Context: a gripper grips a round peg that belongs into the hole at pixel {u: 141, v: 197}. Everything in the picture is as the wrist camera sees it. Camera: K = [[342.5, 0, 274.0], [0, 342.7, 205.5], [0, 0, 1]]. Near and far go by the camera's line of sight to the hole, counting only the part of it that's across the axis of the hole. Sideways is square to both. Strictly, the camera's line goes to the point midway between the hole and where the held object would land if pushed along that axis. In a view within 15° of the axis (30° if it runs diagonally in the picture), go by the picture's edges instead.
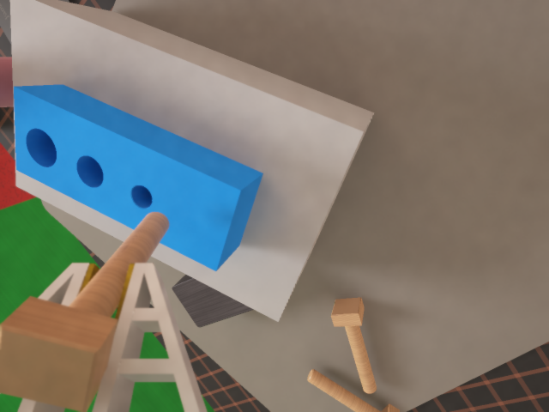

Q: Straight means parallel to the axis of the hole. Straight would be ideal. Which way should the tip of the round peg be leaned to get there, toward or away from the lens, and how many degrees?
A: Toward the lens, 15.8°
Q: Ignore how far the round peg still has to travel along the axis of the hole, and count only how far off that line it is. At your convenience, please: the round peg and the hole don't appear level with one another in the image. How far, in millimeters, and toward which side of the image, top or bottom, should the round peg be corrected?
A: Toward the top, 9.7 mm
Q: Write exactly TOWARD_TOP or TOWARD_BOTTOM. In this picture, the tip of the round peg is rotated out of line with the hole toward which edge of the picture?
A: TOWARD_TOP
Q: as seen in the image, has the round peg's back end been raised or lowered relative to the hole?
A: it's been lowered.
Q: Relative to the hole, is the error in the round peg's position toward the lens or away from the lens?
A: Toward the lens
